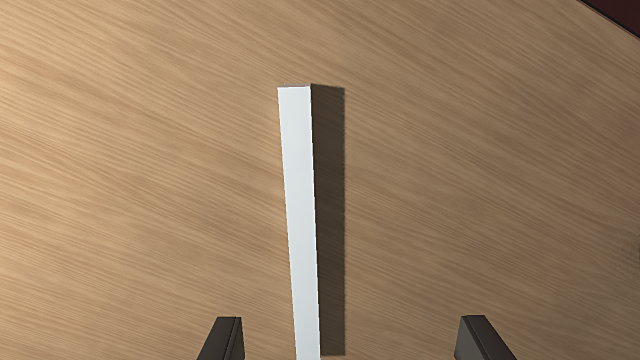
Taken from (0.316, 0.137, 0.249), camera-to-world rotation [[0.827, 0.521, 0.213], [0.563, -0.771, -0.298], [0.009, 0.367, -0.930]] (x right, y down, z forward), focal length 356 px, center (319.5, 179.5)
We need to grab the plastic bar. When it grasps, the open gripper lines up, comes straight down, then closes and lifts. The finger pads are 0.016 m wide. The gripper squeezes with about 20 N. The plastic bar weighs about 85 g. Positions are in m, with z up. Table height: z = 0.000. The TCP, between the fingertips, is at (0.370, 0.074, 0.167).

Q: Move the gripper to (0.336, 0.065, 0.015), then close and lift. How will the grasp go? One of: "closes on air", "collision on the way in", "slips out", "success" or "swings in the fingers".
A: success

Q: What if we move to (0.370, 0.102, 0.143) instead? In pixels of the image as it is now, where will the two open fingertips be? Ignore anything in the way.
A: (298, 229) and (487, 228)

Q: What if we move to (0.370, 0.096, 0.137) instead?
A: (290, 232) and (469, 232)
